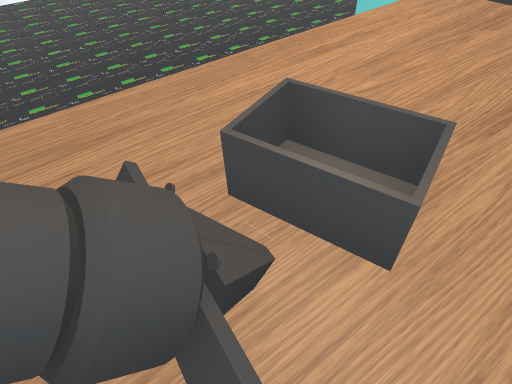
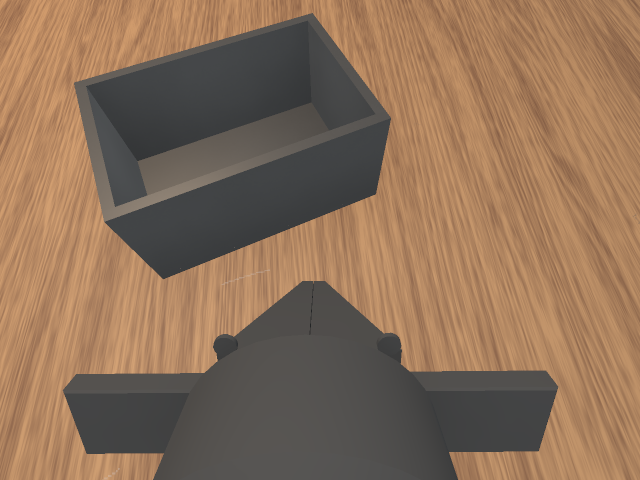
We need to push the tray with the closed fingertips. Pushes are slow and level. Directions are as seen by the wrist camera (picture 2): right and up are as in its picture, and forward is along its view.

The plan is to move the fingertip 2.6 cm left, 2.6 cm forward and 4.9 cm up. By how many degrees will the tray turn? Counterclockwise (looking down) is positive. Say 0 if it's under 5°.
0

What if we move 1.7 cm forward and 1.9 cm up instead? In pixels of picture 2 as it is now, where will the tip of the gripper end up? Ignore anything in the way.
[314, 248]
